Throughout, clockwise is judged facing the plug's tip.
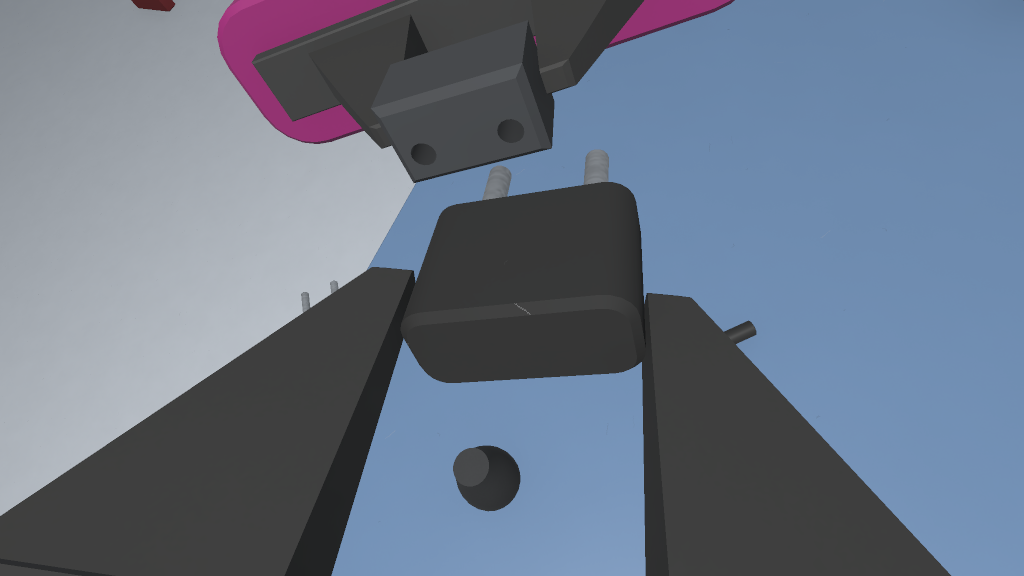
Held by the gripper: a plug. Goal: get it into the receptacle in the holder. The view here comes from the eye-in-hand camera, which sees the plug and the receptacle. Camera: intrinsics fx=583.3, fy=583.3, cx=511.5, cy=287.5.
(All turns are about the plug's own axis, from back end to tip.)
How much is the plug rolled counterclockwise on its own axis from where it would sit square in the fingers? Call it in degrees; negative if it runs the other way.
-16
